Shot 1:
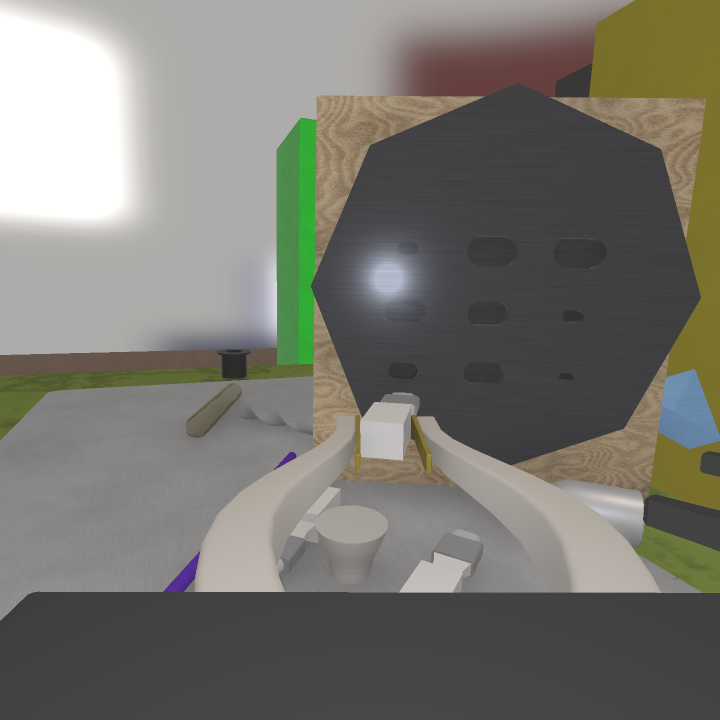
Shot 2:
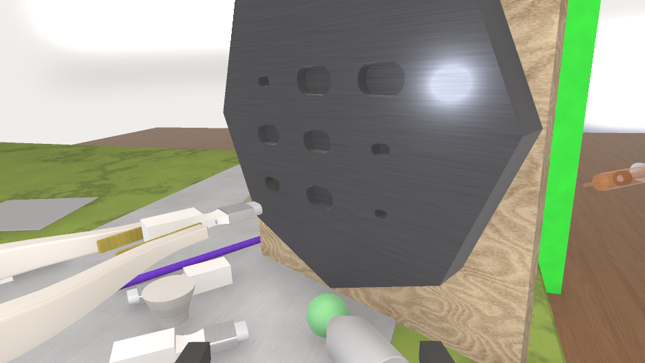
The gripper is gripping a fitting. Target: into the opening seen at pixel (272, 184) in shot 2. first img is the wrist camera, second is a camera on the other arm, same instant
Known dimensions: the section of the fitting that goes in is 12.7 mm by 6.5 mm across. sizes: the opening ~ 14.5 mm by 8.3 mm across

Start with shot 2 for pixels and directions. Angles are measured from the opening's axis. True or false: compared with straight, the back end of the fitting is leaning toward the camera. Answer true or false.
false

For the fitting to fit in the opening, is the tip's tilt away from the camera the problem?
No

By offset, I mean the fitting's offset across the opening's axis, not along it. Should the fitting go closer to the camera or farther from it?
Closer

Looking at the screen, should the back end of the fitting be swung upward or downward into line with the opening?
downward

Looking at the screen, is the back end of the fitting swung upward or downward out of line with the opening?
upward

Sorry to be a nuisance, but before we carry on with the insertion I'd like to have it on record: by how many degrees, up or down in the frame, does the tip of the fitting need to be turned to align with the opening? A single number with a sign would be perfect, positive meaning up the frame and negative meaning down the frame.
+4°

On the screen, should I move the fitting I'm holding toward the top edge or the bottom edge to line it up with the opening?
top

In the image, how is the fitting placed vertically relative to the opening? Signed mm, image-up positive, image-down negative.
-10.8 mm
